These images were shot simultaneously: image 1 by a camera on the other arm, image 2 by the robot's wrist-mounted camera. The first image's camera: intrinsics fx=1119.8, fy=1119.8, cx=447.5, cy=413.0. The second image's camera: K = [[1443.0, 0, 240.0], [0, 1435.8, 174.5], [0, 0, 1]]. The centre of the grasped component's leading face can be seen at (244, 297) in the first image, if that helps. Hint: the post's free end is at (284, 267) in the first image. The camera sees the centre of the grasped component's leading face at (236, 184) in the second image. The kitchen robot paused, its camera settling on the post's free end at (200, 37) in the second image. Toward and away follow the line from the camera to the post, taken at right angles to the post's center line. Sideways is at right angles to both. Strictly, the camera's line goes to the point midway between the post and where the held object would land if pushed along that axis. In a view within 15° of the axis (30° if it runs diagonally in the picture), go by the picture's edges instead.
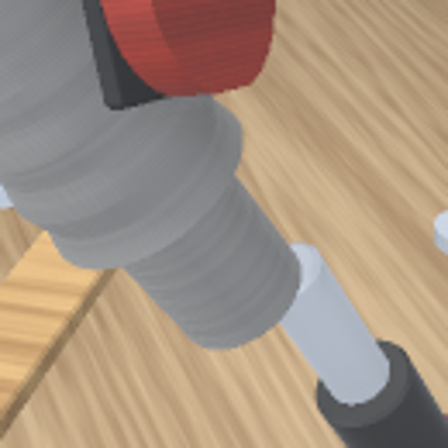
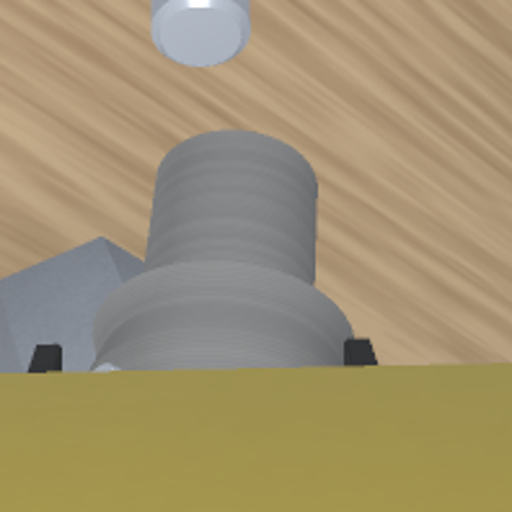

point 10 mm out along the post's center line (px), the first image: (246, 211)
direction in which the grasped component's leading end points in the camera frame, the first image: [0.39, 0.54, 0.75]
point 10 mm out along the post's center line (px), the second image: (201, 116)
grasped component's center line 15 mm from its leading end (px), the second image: (225, 315)
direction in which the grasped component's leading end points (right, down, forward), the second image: [0.06, -0.73, 0.68]
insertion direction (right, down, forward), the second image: [-0.03, -0.74, 0.67]
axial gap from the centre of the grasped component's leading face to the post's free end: 8 mm
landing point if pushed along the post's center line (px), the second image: (234, 120)
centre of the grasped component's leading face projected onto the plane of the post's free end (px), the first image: (276, 340)

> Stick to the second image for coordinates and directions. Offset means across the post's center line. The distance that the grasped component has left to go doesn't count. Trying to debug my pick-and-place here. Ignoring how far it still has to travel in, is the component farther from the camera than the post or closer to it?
Farther

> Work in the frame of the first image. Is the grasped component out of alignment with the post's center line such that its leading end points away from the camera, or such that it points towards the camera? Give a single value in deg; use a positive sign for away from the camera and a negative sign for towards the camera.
-4
